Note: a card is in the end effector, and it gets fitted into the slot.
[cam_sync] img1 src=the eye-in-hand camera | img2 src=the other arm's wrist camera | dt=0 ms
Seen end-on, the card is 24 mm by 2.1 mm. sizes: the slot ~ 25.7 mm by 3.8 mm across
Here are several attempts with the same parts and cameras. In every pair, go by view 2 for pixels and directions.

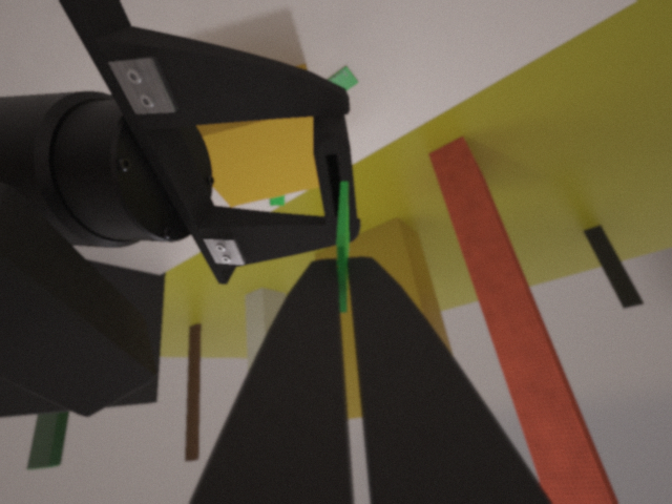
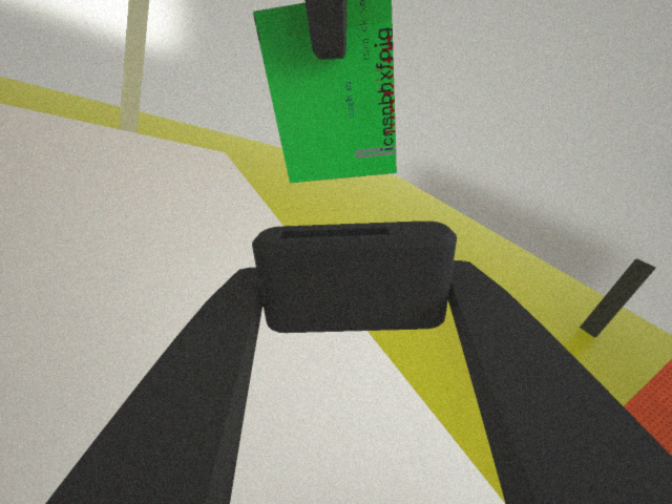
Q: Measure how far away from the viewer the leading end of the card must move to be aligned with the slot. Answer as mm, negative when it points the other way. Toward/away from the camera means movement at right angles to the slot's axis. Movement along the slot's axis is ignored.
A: -2.2
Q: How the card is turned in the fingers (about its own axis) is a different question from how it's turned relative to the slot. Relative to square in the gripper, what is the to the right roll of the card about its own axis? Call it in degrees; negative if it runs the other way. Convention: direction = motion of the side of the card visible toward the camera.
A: 0
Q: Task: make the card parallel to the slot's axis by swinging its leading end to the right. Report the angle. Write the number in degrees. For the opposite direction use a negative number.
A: -5
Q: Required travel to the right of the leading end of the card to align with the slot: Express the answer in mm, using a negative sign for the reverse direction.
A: -2.5
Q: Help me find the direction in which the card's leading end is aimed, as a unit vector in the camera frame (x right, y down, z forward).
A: [0.13, 0.83, 0.55]
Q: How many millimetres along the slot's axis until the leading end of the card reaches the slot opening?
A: 12.7 mm

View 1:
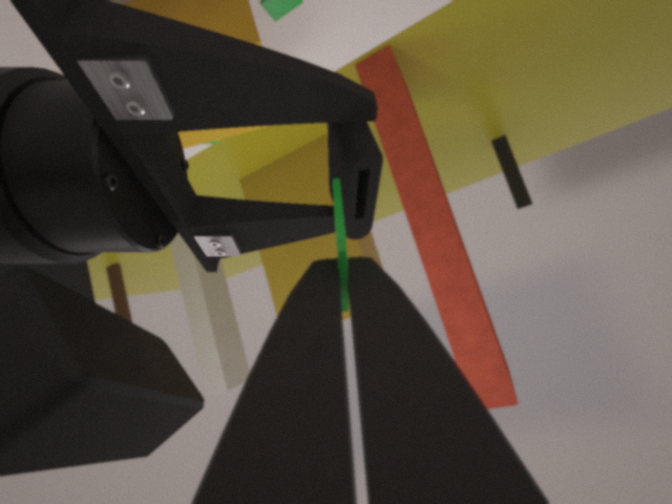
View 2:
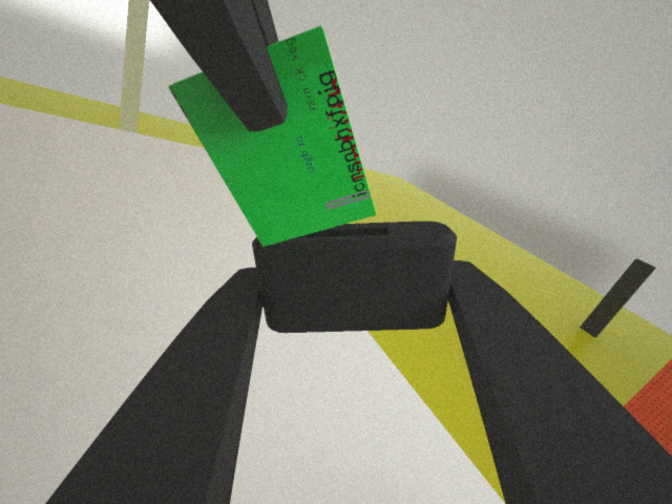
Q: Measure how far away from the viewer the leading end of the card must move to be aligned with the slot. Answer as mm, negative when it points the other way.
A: 10.1
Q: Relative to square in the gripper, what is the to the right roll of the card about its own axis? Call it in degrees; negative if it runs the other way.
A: 0
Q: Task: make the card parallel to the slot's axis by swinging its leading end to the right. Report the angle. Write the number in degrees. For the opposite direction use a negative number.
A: -16
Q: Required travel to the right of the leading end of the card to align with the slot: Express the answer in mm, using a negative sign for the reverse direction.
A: 3.3
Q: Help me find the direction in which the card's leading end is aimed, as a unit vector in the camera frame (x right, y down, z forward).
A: [0.30, 0.73, 0.61]
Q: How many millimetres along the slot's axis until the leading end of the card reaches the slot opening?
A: 5.7 mm

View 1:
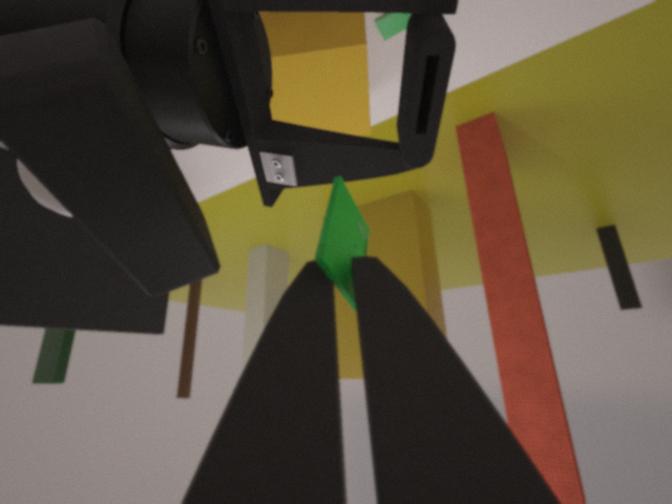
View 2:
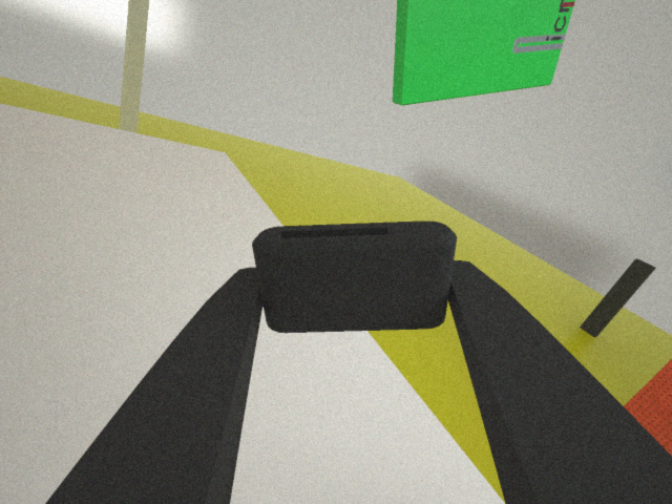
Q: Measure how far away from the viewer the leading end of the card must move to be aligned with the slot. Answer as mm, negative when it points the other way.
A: 20.9
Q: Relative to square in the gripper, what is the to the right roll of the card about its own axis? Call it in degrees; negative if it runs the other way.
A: 23
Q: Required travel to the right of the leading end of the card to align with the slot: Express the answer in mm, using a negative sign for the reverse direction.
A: -23.1
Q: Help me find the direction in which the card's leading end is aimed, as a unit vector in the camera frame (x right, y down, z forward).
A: [0.04, 0.83, 0.56]
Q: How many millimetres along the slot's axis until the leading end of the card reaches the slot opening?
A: 30.2 mm

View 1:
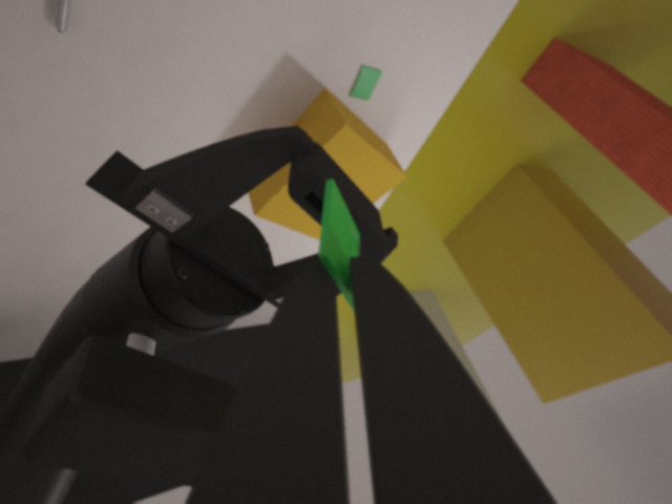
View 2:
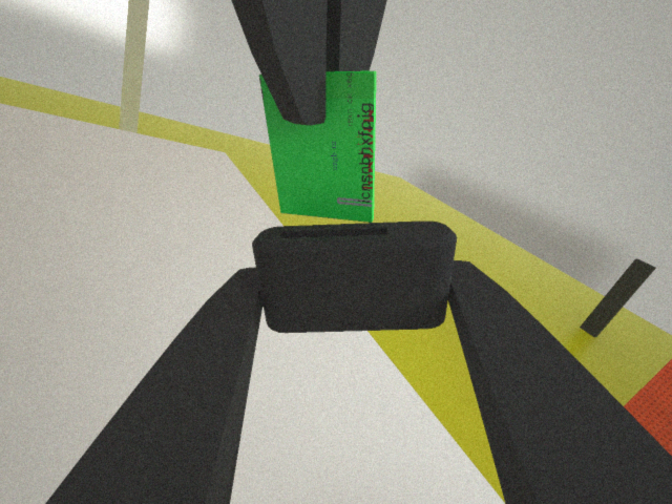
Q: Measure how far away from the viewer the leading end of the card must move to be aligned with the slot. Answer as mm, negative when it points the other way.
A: -6.3
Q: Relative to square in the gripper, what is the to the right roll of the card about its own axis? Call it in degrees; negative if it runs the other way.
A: 20
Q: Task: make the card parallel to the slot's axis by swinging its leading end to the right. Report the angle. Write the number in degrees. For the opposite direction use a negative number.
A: -1
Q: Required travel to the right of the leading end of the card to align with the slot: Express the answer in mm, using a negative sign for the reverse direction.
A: 1.7
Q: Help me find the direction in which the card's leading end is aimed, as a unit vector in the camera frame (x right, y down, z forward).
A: [0.05, 0.83, 0.56]
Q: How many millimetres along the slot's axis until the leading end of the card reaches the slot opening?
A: 1.7 mm

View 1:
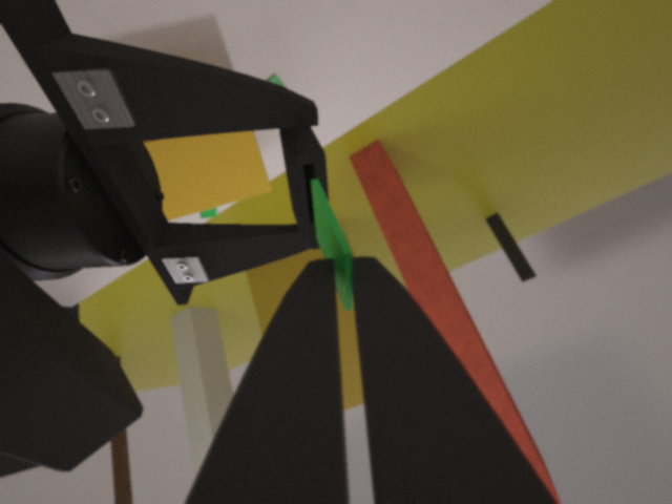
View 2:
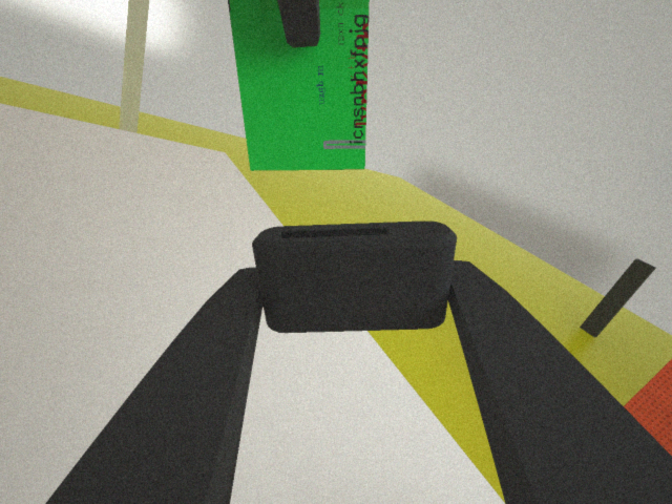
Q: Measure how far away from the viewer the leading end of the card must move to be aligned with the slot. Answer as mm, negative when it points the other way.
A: 1.1
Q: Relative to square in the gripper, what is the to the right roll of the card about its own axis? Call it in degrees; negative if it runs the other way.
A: 0
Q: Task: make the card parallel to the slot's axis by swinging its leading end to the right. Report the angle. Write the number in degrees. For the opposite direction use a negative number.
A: 2
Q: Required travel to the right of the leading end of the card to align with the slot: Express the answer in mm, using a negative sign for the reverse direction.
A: 4.8
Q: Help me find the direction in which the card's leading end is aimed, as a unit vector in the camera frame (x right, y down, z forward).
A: [0.01, 0.89, 0.46]
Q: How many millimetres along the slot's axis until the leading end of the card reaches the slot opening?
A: 15.6 mm

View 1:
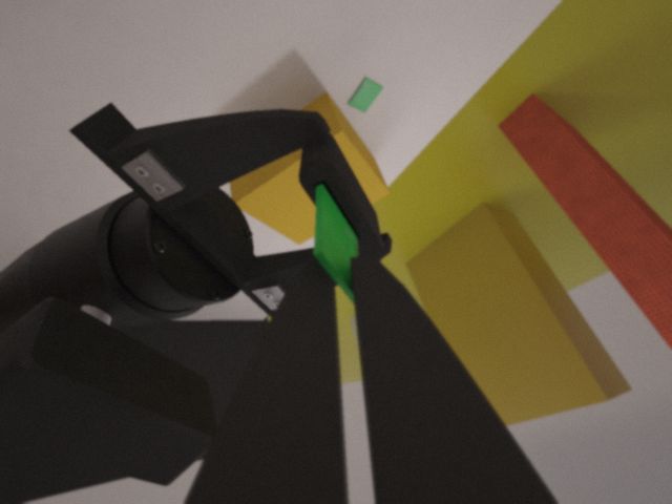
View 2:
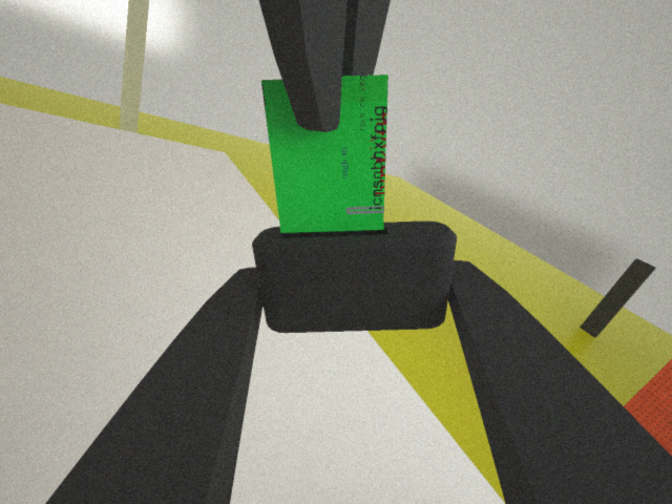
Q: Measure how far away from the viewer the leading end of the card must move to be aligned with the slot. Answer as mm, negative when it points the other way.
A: 0.0
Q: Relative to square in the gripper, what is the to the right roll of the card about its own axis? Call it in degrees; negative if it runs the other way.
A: 26
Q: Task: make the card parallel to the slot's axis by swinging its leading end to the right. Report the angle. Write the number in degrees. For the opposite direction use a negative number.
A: 0
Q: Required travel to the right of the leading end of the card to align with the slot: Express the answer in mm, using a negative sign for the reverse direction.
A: 0.4
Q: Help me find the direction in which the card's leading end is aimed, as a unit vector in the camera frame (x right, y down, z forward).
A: [0.04, 0.88, 0.47]
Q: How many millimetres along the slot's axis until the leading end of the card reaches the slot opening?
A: 0.7 mm
